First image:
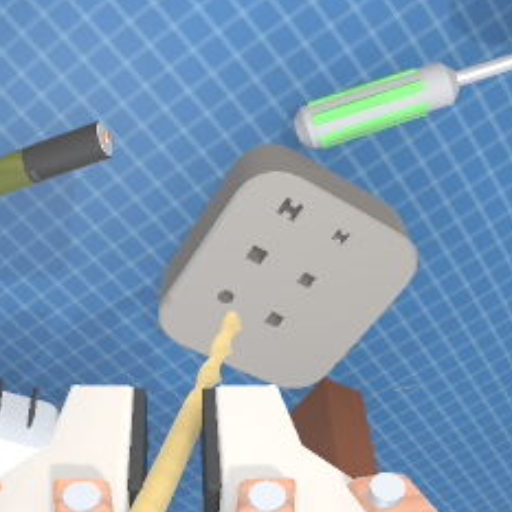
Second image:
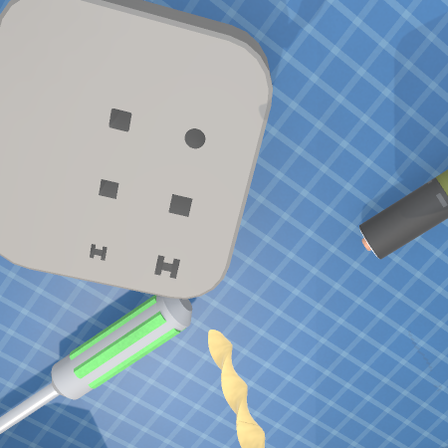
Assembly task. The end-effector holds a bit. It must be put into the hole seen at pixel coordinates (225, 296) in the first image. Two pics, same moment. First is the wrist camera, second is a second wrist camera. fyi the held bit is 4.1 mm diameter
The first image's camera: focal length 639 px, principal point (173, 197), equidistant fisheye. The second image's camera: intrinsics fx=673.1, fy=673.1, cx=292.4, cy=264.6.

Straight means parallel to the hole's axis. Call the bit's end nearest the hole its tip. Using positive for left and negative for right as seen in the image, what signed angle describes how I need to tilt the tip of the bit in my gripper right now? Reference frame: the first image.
11°
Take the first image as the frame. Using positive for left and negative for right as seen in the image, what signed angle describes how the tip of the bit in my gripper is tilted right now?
-11°
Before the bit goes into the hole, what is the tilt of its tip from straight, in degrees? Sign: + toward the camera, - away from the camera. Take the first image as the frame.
-14°
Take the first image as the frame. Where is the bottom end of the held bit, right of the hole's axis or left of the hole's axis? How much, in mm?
2.1 mm right
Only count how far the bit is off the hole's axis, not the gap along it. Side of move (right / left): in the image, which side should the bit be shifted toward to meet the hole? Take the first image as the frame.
Left
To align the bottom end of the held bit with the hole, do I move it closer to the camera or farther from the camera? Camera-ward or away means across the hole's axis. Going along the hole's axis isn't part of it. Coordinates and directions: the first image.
Farther
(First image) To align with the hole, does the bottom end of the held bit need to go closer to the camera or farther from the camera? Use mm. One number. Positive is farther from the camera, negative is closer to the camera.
25.0
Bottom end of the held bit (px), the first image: (234, 319)
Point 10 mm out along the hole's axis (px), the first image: (225, 319)
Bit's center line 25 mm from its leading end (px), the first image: (207, 381)
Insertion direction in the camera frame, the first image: [0.07, -0.47, 0.88]
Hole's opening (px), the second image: (195, 138)
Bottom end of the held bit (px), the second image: (216, 335)
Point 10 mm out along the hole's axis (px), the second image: (191, 152)
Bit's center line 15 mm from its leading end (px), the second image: (237, 395)
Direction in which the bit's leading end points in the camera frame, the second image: [-0.31, -0.57, 0.76]
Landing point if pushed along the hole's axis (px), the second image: (223, 241)
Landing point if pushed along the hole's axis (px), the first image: (232, 218)
